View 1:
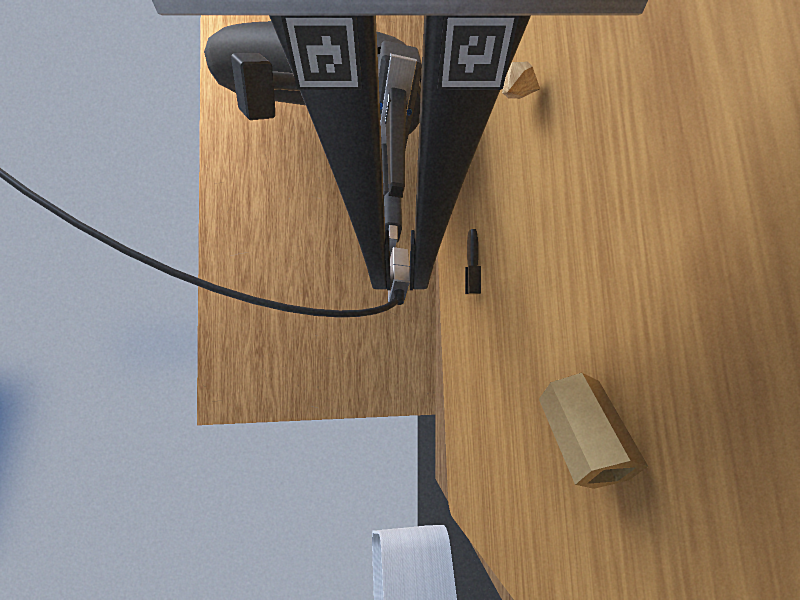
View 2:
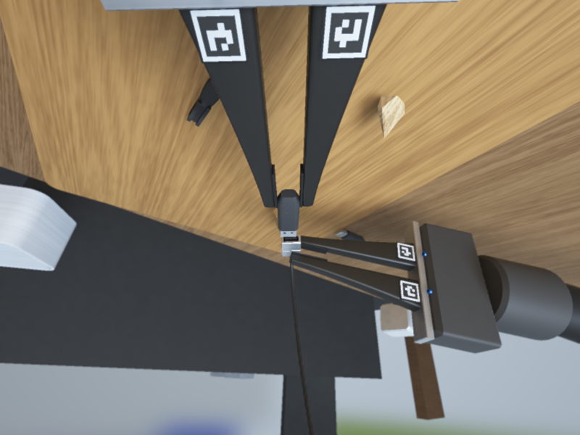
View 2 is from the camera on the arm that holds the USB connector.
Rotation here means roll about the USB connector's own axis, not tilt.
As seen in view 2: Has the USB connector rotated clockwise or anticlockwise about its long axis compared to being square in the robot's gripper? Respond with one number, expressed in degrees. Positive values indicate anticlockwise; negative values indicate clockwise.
0
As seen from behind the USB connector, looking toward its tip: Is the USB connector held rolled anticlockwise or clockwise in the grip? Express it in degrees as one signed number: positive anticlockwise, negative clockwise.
0
